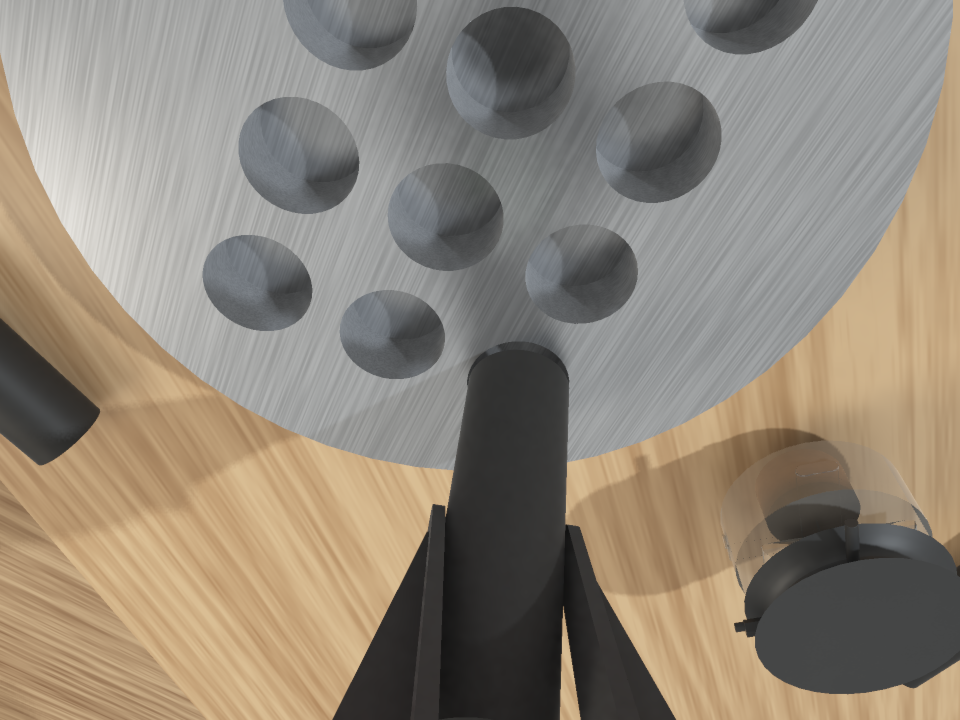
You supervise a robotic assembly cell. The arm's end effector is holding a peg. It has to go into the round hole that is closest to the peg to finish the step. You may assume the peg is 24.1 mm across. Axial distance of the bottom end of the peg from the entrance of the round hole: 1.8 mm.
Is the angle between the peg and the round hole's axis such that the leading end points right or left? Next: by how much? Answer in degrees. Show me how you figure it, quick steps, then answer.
Leading end at (518, 388)
50 mm back along its center line: (501, 565)
If it were straight, that would be at (521, 546)
The difference has a component of 20.8 px left
At about 5.29 px/mm, that's 20.8 / 5.29 = 3.9 mm
Its tail end leans asin(3.9 / 50) = 4° that way, so its leading end points right
Answer: 4° right
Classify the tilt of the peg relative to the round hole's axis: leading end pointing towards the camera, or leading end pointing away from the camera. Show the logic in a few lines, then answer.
If it were straight, the peg would be seen about 36° from end-on
It's seen about 43° from end-on
Its tail end leans 43 - 36 = 7° away from the camera, so its leading end points towards the camera
Answer: Towards
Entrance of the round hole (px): (518, 384)
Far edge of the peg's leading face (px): (519, 423)
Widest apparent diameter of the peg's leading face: 101 px
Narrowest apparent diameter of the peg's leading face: 74 px
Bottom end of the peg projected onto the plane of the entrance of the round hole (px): (518, 383)
